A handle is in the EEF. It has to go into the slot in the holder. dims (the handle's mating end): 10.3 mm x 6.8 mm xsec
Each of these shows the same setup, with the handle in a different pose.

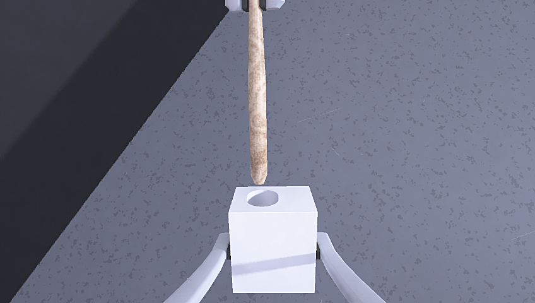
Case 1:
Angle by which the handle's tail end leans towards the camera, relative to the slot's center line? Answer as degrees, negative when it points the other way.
+0.2

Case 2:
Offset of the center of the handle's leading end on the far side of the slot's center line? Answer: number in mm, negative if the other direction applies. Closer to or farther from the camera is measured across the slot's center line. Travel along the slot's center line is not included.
-2.0

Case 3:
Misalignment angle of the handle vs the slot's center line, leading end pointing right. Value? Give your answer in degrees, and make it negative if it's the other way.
0.0

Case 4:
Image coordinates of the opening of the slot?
(262, 197)

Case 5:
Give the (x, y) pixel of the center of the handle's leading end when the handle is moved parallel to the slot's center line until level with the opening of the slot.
(259, 199)

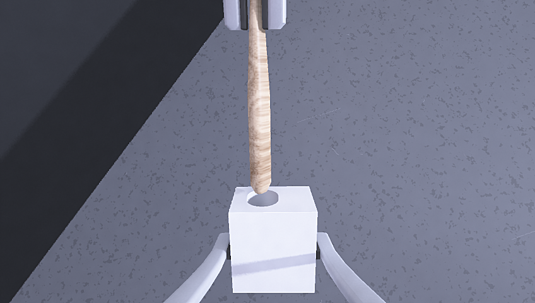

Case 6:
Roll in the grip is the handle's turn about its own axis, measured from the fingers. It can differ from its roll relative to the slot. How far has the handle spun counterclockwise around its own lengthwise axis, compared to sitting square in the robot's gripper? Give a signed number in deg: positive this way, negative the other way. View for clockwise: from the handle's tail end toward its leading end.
-30.8

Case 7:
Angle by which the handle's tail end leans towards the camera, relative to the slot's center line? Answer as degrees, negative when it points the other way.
-0.1

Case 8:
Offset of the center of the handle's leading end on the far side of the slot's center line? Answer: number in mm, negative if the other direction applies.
+1.6

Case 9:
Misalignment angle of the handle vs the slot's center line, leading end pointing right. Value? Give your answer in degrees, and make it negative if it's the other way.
+0.1

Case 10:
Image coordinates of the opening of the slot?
(262, 197)

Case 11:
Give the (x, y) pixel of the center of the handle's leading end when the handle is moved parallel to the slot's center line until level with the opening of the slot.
(261, 196)

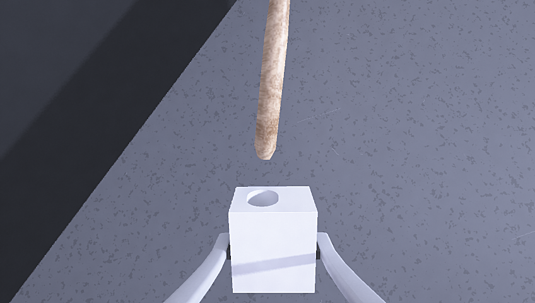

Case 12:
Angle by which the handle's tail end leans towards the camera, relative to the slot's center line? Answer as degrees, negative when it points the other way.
-3.5

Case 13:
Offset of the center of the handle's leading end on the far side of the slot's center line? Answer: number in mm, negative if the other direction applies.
-15.3

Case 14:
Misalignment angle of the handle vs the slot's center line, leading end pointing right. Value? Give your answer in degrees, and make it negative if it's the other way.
-6.7

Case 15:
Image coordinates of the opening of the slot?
(262, 197)

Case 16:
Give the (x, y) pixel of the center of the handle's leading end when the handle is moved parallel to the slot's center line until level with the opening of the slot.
(264, 214)

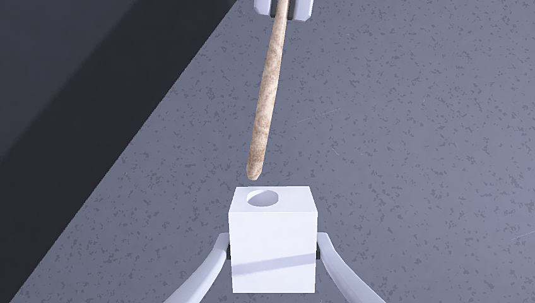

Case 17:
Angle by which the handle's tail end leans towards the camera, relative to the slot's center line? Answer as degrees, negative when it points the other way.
+2.7

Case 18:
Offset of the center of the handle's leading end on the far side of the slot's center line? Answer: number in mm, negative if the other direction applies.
+5.2

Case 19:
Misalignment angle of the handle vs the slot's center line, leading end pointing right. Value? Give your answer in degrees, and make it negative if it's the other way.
-11.0

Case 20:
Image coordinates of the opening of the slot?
(262, 197)

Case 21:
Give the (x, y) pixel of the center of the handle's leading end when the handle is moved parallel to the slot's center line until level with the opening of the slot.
(253, 193)

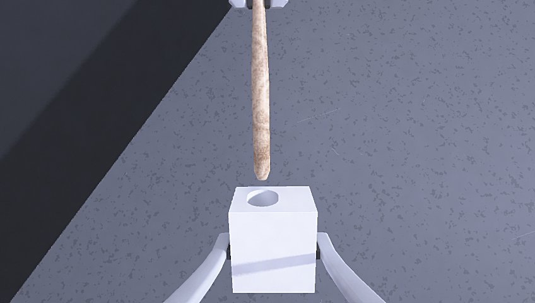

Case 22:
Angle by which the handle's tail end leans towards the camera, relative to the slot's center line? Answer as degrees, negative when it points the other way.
0.0

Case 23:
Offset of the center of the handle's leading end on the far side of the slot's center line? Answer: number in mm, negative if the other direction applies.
0.0

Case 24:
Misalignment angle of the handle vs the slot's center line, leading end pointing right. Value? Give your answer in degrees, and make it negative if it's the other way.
0.0

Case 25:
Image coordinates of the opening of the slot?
(262, 197)

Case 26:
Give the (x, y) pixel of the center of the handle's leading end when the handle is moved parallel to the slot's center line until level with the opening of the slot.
(262, 197)

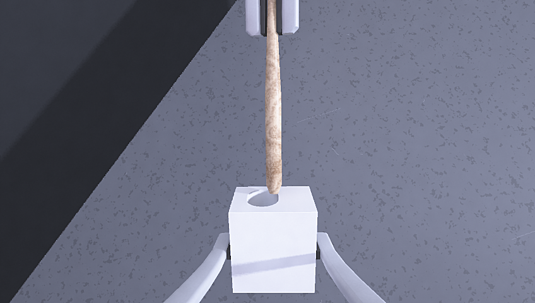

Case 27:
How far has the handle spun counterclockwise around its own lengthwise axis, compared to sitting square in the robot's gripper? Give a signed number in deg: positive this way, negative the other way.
+15.0

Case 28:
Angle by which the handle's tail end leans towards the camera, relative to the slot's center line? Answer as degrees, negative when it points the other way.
-6.5

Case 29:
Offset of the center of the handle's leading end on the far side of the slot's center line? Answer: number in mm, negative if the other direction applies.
+2.0

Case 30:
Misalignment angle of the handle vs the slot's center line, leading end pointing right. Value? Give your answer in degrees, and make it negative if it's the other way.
-0.1

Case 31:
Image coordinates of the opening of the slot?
(262, 197)

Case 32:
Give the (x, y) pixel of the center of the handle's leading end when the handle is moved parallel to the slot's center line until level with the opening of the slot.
(273, 195)

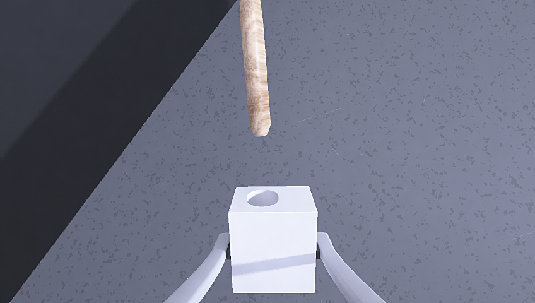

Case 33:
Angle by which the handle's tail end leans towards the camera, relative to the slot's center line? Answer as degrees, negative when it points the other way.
-4.6

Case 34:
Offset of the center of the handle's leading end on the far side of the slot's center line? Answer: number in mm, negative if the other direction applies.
-5.6

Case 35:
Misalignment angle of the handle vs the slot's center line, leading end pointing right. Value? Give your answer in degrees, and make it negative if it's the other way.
+3.5

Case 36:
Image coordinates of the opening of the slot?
(262, 197)

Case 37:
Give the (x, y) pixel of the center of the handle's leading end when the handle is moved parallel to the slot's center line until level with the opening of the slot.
(262, 203)

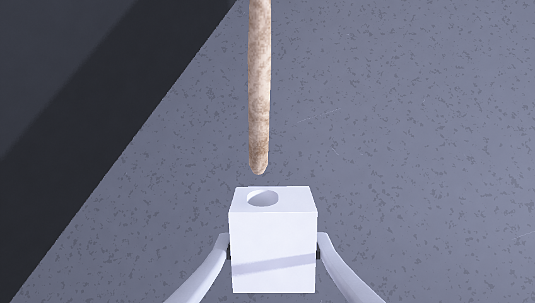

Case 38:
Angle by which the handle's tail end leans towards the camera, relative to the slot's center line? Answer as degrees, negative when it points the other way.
+15.1

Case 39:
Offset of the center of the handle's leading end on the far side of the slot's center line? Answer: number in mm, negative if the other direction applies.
-16.0

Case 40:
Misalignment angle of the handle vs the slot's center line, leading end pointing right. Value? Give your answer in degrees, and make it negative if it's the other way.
-1.8

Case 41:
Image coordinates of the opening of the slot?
(262, 197)

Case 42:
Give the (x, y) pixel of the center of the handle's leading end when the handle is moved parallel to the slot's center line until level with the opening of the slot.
(259, 215)
